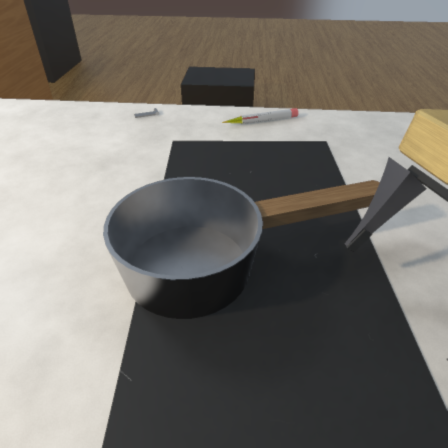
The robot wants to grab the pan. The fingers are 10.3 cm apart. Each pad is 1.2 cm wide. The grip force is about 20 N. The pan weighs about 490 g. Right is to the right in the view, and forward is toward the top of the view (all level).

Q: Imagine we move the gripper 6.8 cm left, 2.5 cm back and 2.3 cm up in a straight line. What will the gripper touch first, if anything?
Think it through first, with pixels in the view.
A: Path of the gripper's tip: (393, 297) to (310, 306)
Height above the table: 4.0 cm to 6.3 cm
Nothing is in the way.
Answer: Nothing
